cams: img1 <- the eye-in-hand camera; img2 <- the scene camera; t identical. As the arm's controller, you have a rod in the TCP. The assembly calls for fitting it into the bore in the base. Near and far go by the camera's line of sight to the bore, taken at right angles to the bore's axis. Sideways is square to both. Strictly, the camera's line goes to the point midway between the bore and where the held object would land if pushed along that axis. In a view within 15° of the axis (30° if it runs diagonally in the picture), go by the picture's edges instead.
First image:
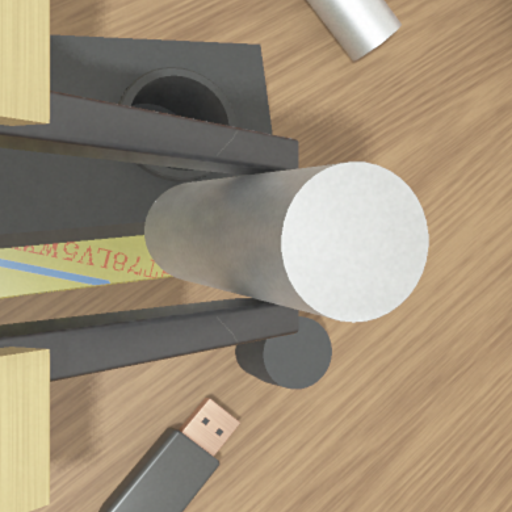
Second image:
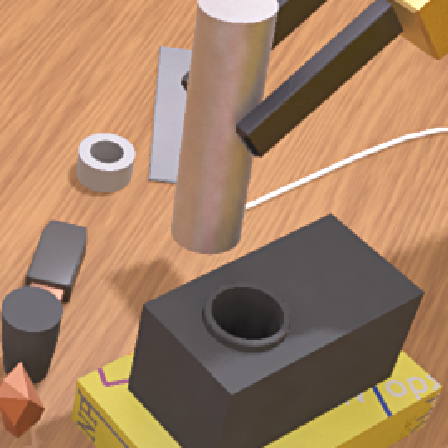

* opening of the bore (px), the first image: [180, 122]
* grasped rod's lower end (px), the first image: [197, 231]
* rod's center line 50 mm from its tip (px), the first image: [284, 237]
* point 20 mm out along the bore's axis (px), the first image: [208, 102]
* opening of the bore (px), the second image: [247, 313]
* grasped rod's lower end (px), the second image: [205, 232]
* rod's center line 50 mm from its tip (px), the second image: [225, 89]
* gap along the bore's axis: 10.7 mm
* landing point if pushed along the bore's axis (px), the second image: [199, 257]
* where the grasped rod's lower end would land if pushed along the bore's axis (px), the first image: [183, 236]
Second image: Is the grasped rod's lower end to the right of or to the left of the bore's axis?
left
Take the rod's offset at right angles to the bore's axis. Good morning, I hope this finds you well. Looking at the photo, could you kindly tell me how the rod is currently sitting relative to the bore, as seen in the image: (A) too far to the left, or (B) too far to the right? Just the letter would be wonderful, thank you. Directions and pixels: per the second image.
A
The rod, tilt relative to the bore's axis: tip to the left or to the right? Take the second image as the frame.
right
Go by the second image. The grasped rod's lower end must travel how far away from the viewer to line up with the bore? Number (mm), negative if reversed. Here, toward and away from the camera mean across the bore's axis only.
-18.2
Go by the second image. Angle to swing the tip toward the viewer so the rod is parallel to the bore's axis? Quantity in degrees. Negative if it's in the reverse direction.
-6
